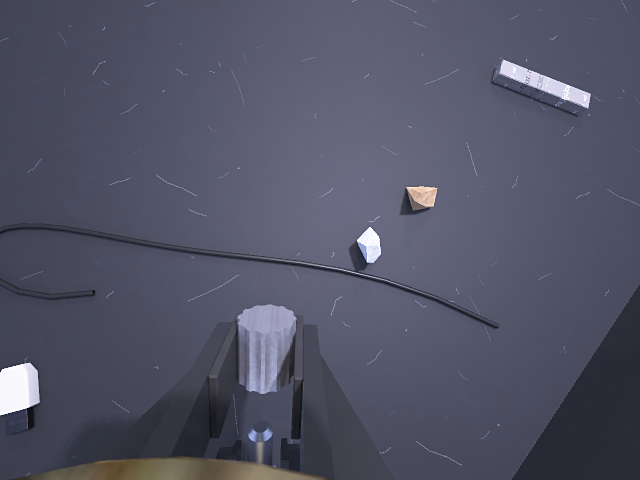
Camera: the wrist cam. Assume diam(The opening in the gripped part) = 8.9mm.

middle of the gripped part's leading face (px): (266, 373)
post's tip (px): (260, 426)
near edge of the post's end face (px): (260, 432)
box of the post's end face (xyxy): [253, 420, 267, 432]
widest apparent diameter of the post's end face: 15 px
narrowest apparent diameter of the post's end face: 12 px
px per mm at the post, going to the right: 3.0
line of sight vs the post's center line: 45°
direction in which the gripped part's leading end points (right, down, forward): [-0.06, 0.97, 0.24]
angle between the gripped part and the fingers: 90°
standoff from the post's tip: 20.2 mm
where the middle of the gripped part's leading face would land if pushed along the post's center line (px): (265, 424)
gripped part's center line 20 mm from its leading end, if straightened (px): (267, 318)
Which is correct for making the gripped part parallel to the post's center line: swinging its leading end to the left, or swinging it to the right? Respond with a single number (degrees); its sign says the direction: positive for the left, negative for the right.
0
